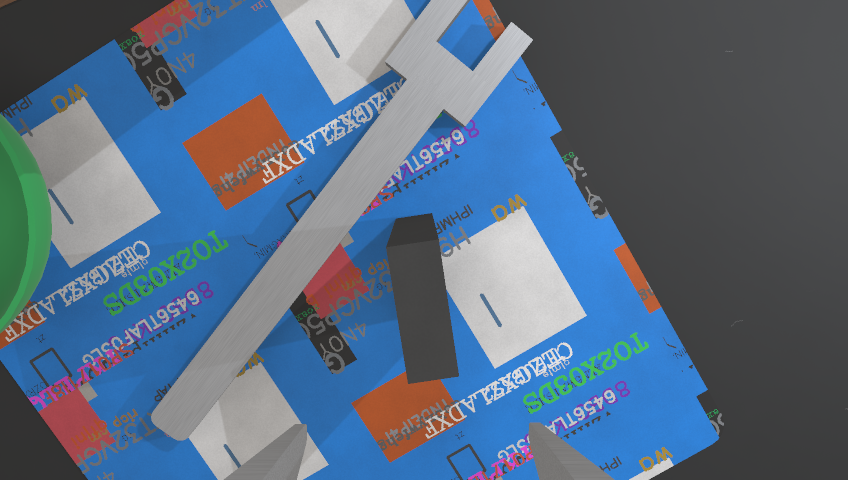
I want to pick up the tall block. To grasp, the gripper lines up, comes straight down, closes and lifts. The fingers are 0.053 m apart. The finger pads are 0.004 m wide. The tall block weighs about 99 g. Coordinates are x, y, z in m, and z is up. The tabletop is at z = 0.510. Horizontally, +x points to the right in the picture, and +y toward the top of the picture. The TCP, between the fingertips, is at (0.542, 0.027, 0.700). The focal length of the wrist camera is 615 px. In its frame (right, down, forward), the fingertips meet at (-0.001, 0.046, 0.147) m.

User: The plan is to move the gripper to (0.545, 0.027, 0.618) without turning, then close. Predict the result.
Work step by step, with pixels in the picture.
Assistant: Open fingertips: (354, 333) and (497, 333)
Their height above the table: 0.108 m
Way in: clear.
Between the pads: nothing. They close 0.004 m short of it.
Answer: The fingers miss it, and close on air.

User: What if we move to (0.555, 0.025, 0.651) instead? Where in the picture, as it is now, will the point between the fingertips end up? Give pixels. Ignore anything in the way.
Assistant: (458, 367)

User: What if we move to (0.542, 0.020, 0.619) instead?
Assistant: (417, 350)

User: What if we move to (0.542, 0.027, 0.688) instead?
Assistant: (418, 410)

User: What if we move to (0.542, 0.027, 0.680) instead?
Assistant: (417, 398)

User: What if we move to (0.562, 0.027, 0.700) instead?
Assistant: (504, 430)

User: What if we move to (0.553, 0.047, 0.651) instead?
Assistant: (454, 300)
